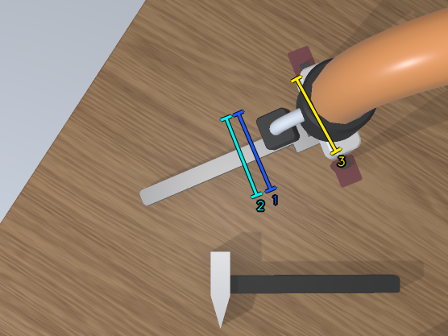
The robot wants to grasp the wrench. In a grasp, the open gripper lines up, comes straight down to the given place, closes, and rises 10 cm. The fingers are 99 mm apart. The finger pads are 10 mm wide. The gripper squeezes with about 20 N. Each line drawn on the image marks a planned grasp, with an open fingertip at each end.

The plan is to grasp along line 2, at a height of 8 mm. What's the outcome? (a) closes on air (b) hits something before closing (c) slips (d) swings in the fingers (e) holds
e
